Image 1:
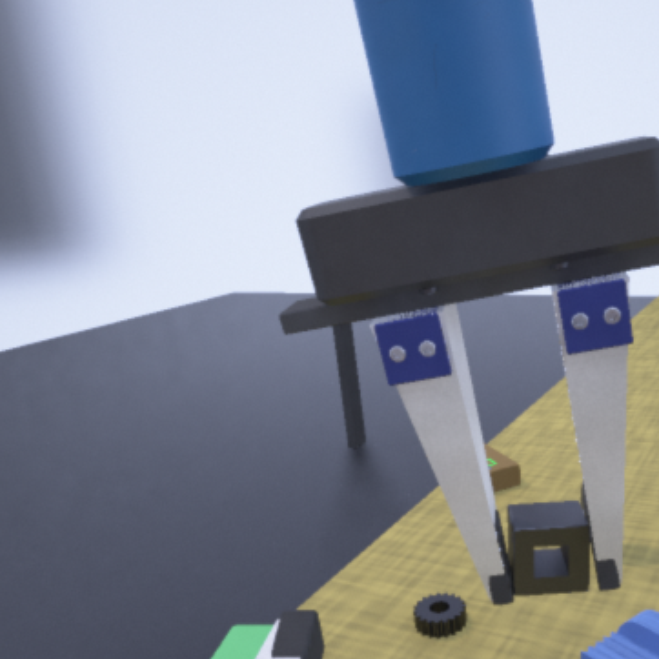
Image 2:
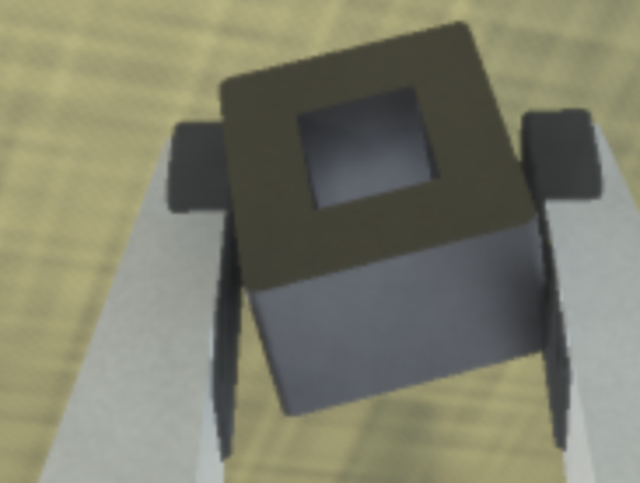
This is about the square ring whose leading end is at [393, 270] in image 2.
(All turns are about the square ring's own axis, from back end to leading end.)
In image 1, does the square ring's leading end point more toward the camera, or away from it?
Toward

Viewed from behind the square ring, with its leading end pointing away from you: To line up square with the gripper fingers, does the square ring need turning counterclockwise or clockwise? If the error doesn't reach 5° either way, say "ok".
Clockwise

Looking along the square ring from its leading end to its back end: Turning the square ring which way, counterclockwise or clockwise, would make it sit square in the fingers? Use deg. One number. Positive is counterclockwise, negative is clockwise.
9.6
